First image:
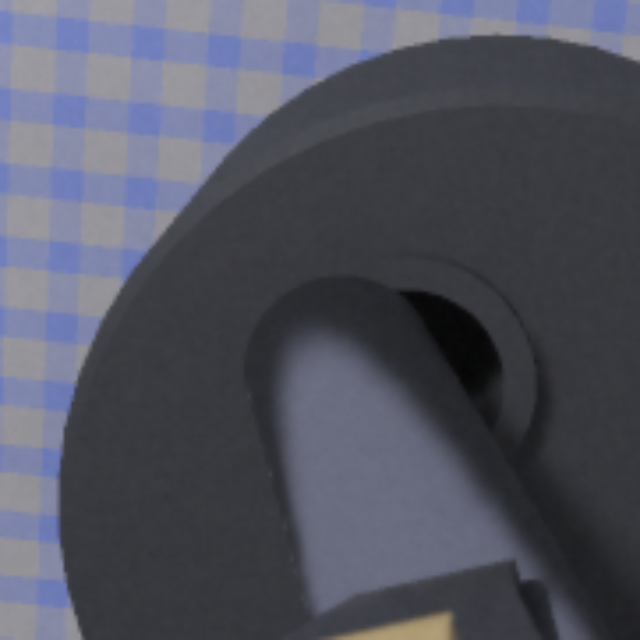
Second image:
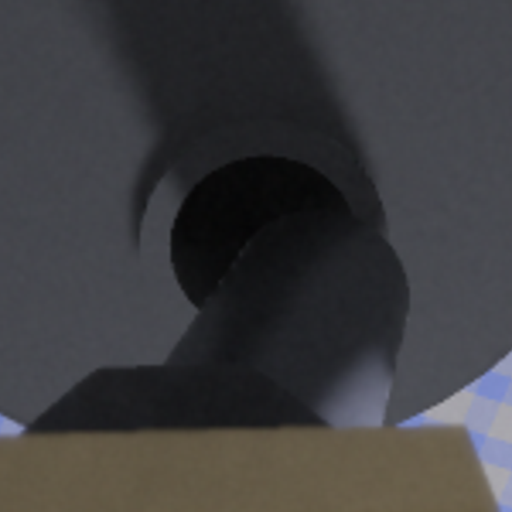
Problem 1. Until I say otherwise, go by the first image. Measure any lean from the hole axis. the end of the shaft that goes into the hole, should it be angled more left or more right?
right
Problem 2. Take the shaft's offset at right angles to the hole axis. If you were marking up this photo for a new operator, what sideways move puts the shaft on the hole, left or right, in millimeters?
Right, 8.2 mm
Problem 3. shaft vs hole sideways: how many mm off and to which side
8.2 mm, left
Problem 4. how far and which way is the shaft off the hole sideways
8.2 mm left
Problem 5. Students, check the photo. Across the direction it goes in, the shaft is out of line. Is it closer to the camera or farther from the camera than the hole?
Closer
